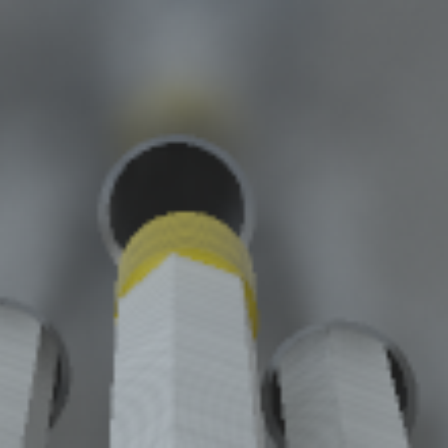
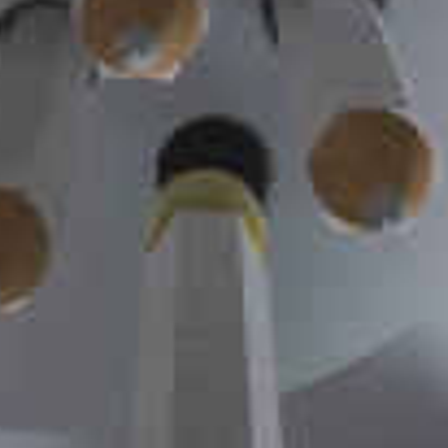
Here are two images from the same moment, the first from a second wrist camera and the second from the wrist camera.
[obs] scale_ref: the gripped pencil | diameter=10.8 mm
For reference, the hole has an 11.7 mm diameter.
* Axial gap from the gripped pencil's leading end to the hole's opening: 17 mm
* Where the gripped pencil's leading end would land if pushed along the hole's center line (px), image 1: (184, 219)
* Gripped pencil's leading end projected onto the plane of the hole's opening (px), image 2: (204, 174)
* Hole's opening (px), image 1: (176, 213)

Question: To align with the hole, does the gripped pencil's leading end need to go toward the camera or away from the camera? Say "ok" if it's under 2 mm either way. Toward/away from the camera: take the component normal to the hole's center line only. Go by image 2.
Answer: ok
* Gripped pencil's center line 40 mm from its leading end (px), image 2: (206, 377)
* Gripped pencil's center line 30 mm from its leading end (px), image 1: (188, 407)

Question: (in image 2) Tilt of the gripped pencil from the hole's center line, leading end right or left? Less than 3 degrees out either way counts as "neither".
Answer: neither

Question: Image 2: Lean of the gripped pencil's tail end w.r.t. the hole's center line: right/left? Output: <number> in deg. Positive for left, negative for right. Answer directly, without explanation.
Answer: 0
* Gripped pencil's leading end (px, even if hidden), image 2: (205, 223)
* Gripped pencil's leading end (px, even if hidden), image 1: (185, 276)
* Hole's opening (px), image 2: (212, 177)
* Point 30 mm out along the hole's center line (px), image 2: (215, 272)

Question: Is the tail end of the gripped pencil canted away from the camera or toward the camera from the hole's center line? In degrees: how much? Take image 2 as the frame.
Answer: 0 degrees

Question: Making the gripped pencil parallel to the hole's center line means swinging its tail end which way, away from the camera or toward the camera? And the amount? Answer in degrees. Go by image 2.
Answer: 0 degrees
